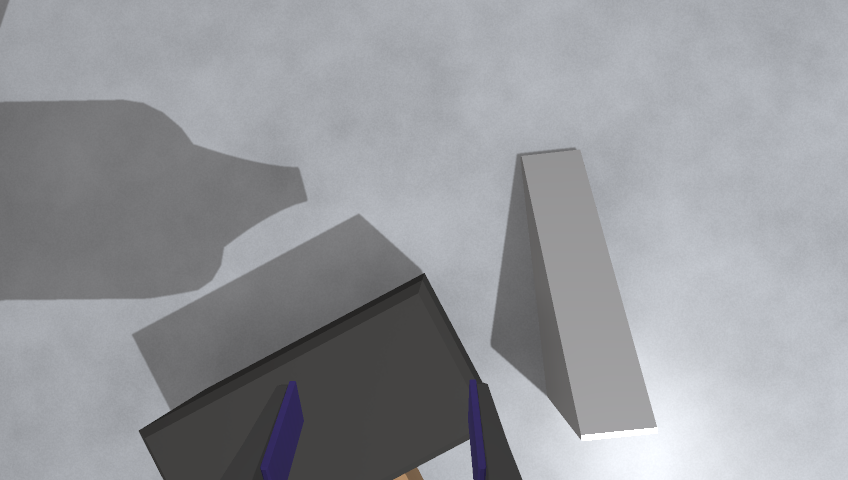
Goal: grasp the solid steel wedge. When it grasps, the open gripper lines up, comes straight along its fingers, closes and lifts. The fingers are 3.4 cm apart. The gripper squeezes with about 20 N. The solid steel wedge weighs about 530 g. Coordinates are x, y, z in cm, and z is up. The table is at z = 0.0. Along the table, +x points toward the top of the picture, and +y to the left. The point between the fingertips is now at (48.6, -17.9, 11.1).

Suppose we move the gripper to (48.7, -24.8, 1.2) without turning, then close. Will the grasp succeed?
Yes.

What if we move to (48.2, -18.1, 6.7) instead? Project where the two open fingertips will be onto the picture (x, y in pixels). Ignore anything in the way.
(346, 366) and (462, 365)

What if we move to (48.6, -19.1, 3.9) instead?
(388, 335) and (484, 334)
